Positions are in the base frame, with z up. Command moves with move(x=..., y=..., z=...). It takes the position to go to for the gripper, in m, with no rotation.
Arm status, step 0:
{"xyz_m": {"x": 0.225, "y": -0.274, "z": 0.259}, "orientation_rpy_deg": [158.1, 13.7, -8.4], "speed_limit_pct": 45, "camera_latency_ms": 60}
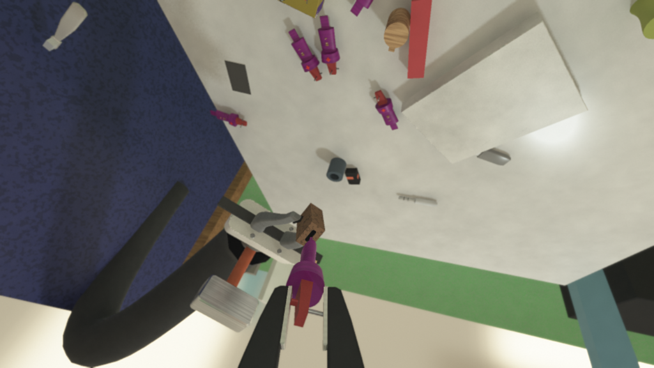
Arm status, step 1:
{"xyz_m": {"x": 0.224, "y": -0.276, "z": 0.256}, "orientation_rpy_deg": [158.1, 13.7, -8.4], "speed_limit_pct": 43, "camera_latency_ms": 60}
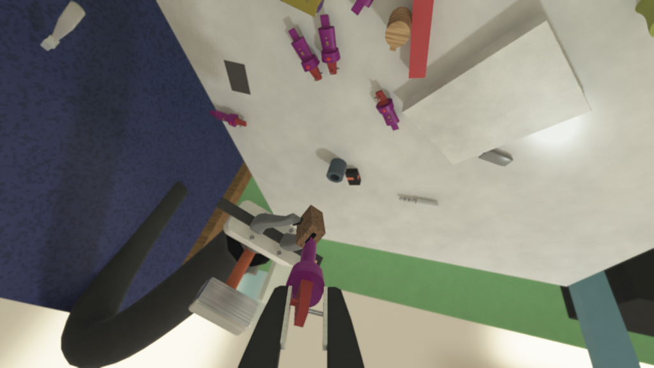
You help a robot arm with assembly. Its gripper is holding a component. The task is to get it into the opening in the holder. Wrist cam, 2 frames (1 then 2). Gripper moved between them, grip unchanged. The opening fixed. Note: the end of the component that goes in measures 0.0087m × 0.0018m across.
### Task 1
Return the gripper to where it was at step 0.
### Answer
move(x=0.225, y=-0.274, z=0.259)

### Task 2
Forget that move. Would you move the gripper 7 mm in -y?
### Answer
move(x=0.224, y=-0.283, z=0.256)
